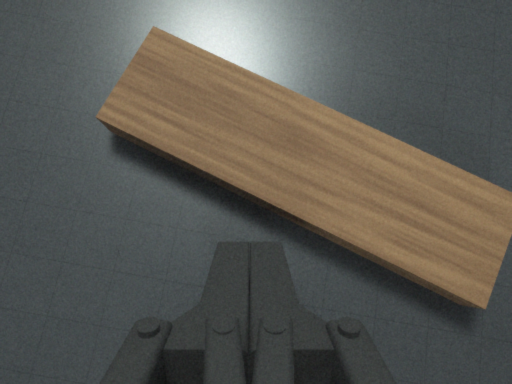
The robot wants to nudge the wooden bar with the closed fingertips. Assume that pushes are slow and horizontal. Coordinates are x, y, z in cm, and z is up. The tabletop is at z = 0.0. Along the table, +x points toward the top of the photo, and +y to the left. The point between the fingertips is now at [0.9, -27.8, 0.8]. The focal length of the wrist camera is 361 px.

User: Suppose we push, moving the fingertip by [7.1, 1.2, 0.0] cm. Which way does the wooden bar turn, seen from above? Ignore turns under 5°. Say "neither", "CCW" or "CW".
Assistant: CW
